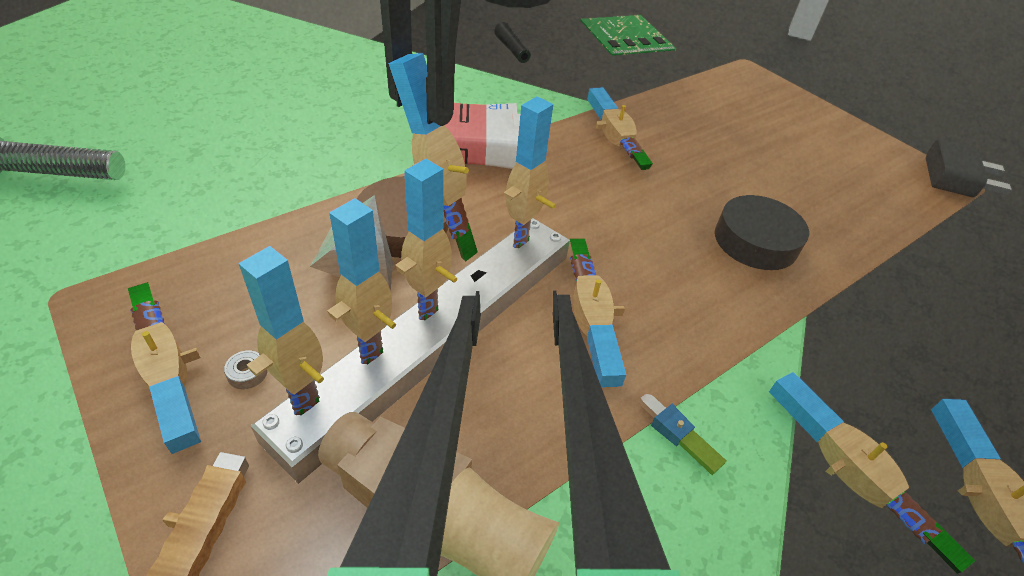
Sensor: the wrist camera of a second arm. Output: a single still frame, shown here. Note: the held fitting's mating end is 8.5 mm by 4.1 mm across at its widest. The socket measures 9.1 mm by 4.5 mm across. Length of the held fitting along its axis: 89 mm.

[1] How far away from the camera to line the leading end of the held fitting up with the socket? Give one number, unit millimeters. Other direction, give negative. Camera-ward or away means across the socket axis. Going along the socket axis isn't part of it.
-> 1.0
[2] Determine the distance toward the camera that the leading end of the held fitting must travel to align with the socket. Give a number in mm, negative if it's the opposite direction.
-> -1.0
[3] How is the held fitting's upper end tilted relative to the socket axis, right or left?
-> left
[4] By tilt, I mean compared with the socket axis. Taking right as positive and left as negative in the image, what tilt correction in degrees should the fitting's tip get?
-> -17°
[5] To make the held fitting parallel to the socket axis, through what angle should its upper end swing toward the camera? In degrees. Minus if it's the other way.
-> 13
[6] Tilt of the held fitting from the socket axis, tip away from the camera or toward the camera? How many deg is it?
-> toward, 13 degrees
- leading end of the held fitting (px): (468, 256)
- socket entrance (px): (477, 275)
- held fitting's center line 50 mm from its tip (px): (436, 154)
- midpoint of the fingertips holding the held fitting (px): (421, 111)
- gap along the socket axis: 12.8 mm
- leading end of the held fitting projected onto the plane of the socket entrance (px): (467, 276)
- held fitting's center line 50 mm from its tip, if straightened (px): (472, 164)
